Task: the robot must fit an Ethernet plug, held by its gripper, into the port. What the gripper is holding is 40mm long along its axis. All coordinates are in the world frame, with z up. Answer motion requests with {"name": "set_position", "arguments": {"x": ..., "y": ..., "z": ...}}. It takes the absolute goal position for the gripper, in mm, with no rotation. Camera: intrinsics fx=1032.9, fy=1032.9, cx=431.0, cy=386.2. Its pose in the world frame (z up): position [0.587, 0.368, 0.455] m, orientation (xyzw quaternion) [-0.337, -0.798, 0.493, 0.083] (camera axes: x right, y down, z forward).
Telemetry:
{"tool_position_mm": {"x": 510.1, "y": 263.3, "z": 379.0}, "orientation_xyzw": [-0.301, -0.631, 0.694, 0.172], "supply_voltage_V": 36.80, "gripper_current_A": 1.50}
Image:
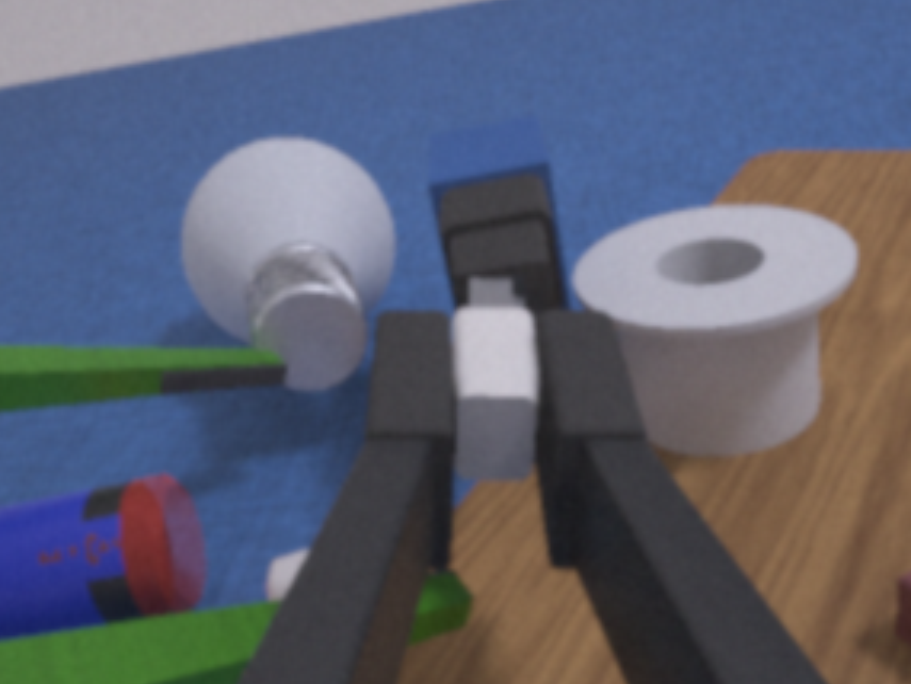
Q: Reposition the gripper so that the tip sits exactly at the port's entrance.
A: {"name": "set_position", "arguments": {"x": 506.7, "y": 263.8, "z": 377.5}}
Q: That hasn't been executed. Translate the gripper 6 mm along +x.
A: {"name": "set_position", "arguments": {"x": 516.1, "y": 263.3, "z": 379.0}}
